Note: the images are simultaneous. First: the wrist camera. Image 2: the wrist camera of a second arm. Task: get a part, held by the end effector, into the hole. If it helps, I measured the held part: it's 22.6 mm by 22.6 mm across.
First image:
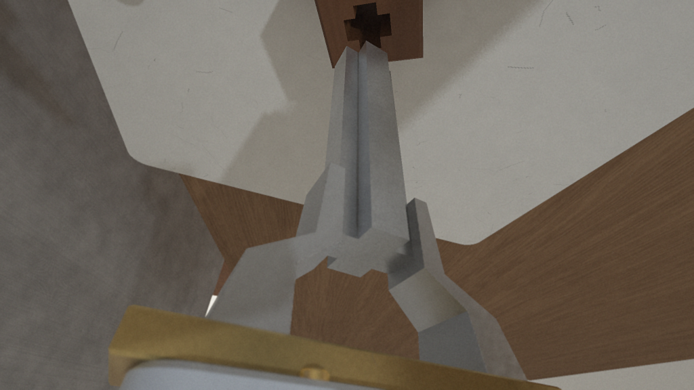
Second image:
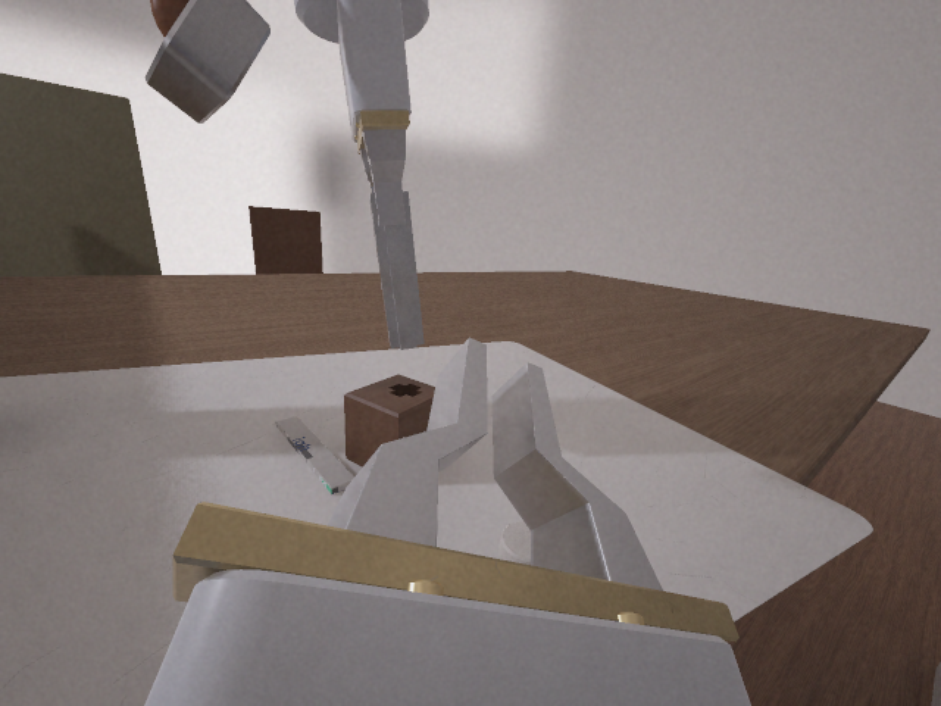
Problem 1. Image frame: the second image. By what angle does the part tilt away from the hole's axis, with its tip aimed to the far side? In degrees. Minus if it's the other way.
0
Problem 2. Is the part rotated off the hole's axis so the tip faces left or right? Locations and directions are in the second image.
right
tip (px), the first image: (362, 68)
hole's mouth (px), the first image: (367, 27)
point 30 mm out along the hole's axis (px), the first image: (363, 63)
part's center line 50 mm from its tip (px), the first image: (363, 141)
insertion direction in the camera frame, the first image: [0.10, -0.83, 0.56]
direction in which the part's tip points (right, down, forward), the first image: [0.02, -0.76, 0.65]
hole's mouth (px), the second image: (405, 390)
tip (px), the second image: (406, 344)
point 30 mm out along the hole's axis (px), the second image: (406, 350)
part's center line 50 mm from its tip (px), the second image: (397, 269)
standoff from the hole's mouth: 34.2 mm
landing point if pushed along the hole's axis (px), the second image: (405, 390)
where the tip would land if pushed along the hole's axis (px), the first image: (367, 28)
